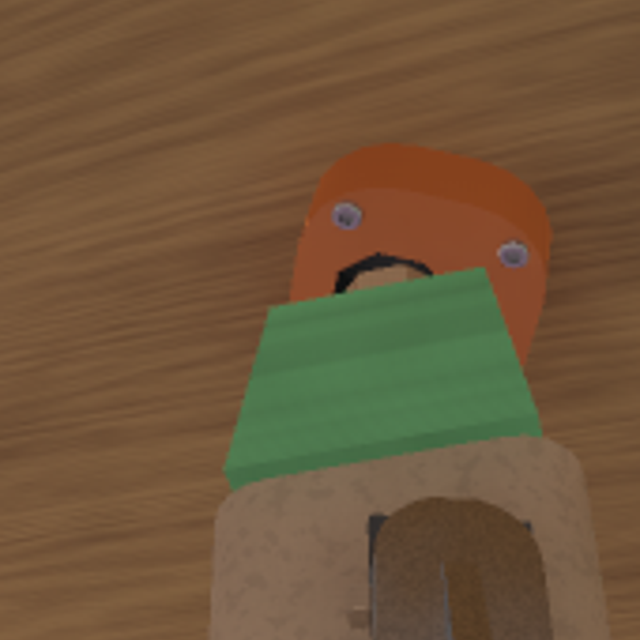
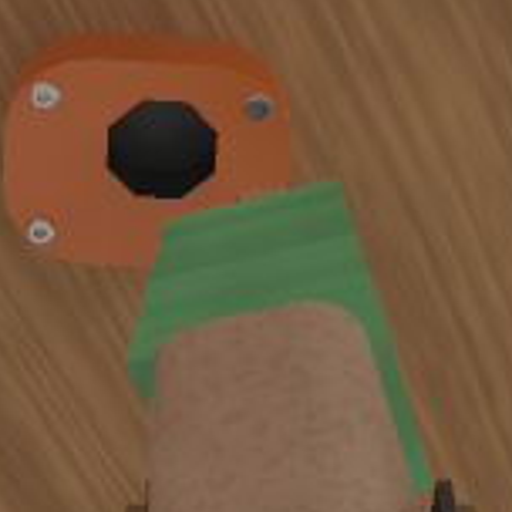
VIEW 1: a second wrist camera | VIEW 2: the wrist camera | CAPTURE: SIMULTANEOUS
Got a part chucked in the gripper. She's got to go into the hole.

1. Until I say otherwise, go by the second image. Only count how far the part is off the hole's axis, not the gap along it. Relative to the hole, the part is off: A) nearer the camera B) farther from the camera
B
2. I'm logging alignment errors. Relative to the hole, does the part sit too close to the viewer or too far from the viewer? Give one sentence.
It sits too far from the viewer.
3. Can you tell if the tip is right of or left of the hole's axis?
Right
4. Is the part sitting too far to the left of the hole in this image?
No
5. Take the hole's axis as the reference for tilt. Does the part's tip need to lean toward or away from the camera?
It needs to lean away from the camera.
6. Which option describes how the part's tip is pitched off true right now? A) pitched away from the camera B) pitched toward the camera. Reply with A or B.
B
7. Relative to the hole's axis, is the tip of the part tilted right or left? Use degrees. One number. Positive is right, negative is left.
1
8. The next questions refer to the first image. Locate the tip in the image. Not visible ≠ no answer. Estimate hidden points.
(393, 309)
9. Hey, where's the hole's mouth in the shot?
(390, 303)
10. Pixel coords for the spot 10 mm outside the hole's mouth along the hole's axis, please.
(380, 350)
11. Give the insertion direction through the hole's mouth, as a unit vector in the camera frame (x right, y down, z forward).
[0.18, -0.74, 0.64]
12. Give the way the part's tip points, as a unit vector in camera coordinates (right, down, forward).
[0.00, -0.77, 0.64]
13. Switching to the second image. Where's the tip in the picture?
(273, 225)
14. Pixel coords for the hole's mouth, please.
(161, 150)
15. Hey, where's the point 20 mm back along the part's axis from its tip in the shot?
(280, 331)
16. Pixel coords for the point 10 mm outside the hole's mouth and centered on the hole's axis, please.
(161, 182)
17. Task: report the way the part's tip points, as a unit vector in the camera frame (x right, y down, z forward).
[0.00, -0.77, 0.64]
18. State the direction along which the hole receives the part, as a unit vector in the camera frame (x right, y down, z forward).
[-0.01, -0.64, 0.77]
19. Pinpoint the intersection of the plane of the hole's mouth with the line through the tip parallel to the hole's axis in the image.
(265, 160)
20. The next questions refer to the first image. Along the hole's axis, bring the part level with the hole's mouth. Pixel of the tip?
(414, 216)
